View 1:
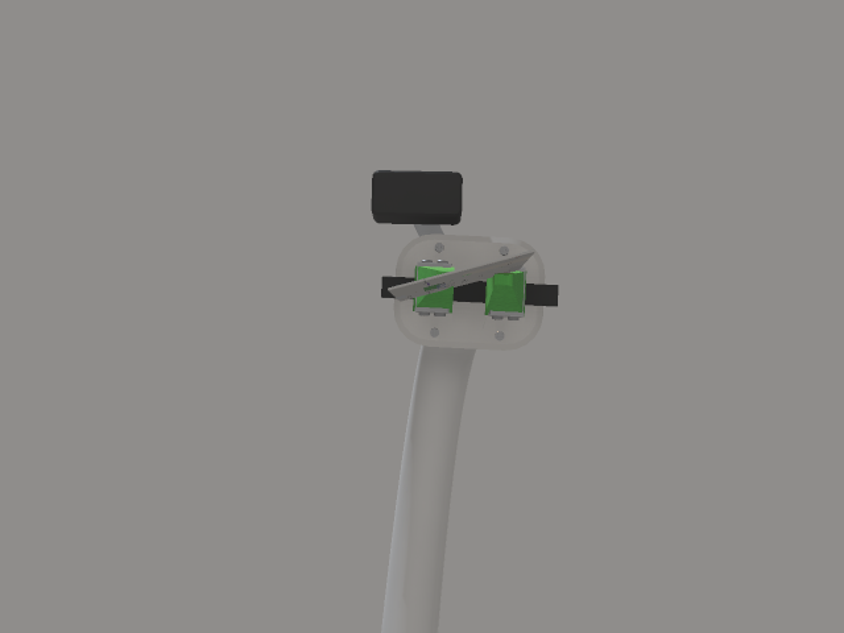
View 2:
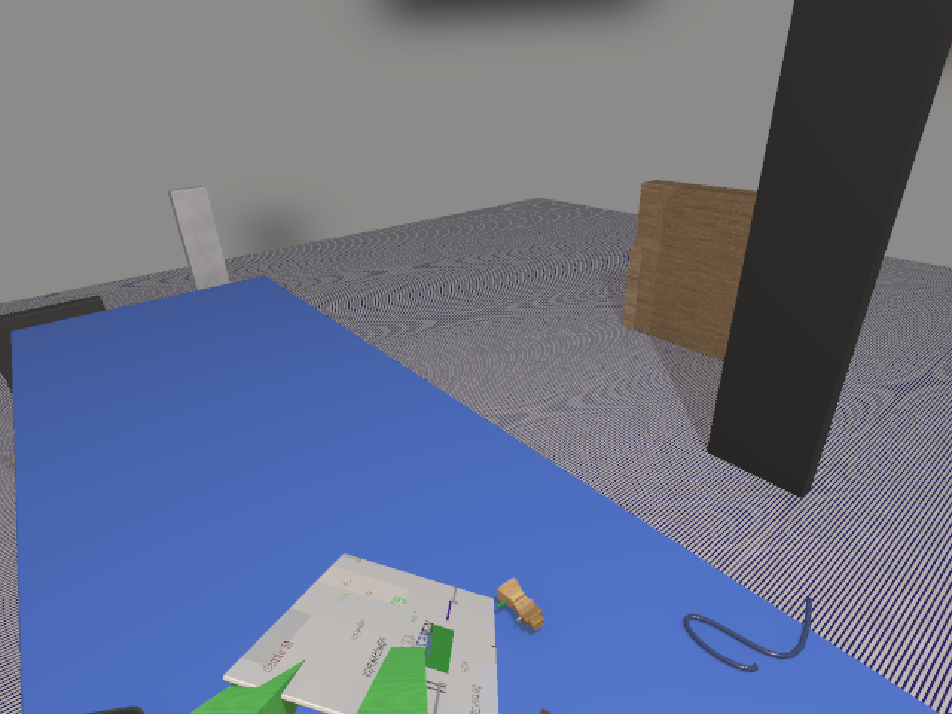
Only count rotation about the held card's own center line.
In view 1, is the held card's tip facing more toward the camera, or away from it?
toward
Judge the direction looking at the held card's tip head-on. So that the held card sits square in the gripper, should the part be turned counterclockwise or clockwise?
clockwise
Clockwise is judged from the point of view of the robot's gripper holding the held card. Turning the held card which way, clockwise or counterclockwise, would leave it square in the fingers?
counterclockwise
